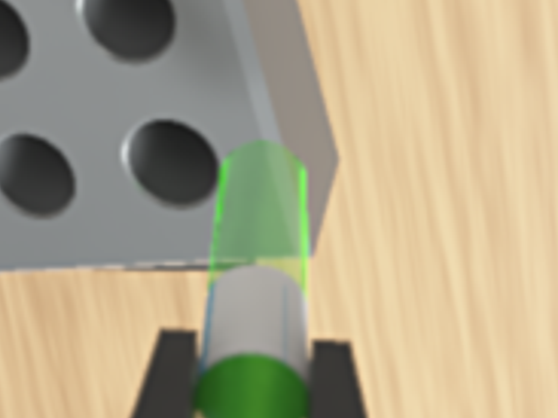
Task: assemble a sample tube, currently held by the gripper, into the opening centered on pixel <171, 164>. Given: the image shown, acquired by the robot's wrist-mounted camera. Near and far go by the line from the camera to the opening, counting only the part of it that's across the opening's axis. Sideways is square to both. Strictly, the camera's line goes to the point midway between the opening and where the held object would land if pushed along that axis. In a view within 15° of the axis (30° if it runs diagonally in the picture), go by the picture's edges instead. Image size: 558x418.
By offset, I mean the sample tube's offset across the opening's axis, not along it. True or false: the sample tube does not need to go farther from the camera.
False
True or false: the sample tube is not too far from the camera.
True
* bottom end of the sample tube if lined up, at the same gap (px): (148, 205)
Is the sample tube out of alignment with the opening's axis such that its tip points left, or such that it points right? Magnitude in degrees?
11 deg left
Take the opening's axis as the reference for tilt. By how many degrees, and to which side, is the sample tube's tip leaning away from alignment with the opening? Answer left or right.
11 degrees, left
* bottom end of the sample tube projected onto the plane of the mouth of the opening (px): (278, 132)
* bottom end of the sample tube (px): (263, 173)
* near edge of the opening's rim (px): (187, 127)
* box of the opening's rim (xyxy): [125, 120, 217, 206]
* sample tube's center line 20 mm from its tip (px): (257, 286)
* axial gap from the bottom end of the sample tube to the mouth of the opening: 9.6 mm
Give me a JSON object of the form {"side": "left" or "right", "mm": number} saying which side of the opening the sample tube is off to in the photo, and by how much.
{"side": "right", "mm": 12.2}
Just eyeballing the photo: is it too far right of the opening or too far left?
It's too far right.
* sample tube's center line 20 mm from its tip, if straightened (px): (221, 280)
